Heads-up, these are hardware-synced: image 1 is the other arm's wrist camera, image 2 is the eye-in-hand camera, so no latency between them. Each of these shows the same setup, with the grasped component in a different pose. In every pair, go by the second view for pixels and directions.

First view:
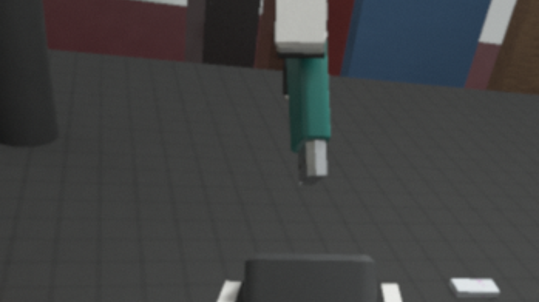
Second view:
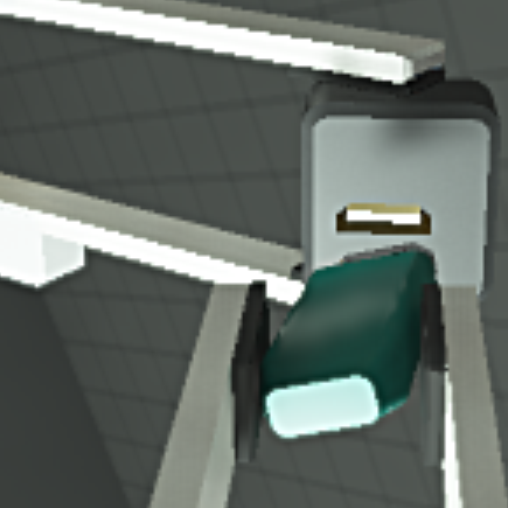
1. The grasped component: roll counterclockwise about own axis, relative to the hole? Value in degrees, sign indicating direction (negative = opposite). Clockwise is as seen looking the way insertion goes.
15
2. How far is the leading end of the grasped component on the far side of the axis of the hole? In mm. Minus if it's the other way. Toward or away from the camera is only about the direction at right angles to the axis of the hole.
-2
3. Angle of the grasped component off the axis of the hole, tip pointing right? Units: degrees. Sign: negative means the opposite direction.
8
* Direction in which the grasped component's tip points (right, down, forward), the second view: [0.15, -0.35, 0.93]

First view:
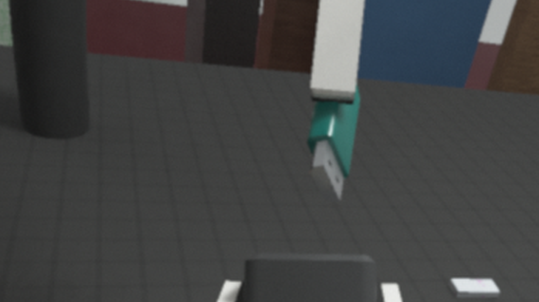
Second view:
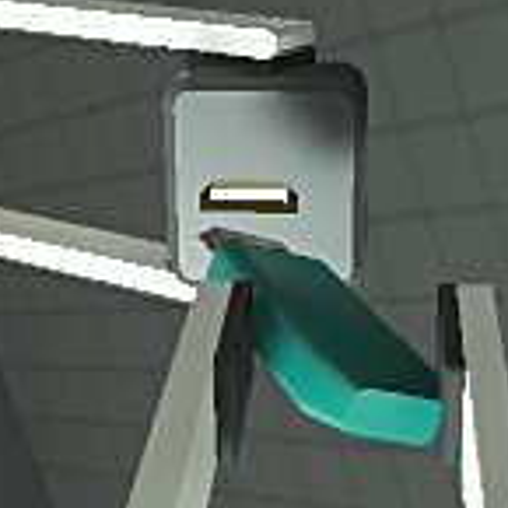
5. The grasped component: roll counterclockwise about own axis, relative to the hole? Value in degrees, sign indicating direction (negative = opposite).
-21
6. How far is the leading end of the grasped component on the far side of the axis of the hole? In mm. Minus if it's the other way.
1
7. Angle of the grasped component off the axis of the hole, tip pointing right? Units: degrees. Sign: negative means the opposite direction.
-26
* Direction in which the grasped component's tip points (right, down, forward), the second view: [-0.41, -0.41, 0.81]

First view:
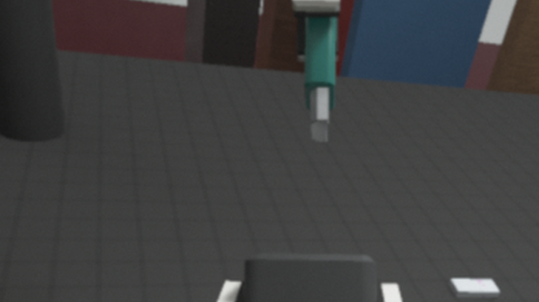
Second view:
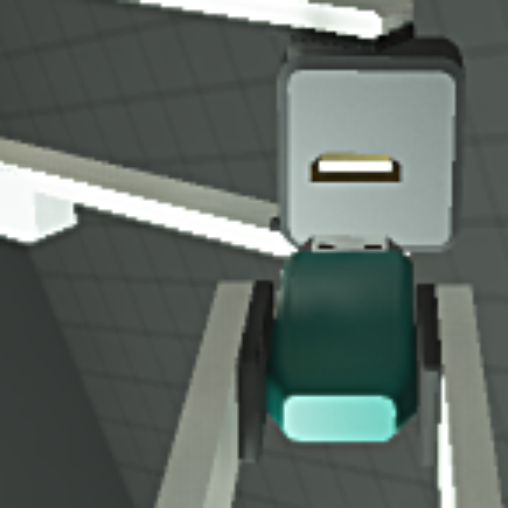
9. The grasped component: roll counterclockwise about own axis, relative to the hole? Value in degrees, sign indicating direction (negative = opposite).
0
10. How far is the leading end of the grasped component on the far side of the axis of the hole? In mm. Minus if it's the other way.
0
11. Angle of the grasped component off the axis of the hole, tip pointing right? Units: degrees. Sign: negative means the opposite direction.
0
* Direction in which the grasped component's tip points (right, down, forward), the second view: [0.01, -0.41, 0.91]
